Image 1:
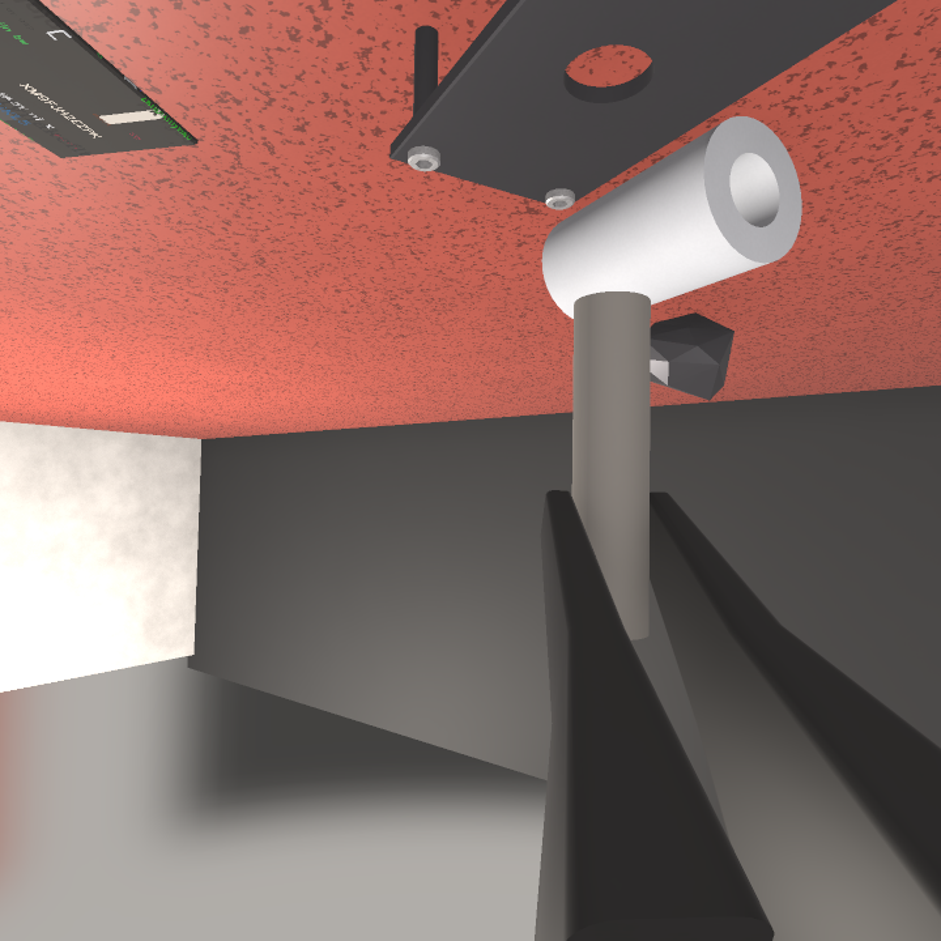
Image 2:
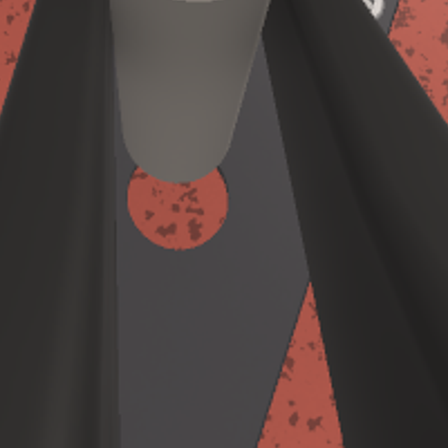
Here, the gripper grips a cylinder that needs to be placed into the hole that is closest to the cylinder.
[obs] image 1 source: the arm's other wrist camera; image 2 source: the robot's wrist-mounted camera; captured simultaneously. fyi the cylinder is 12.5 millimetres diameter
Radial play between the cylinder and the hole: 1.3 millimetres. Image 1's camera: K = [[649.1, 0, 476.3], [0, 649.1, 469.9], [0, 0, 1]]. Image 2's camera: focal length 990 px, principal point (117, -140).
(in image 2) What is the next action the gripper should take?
Move the cylinder 1 mm to the right. Then push it straight in.
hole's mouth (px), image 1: (608, 76)
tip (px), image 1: (611, 303)
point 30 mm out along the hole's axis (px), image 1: (606, 251)
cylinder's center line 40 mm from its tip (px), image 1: (610, 545)
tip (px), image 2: (177, 126)
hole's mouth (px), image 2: (177, 195)
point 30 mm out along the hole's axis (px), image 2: (183, 145)
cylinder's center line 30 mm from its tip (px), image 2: (184, 36)
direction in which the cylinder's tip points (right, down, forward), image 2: [0.03, 0.49, 0.87]
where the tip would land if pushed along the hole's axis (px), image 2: (171, 195)
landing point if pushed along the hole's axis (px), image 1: (613, 76)
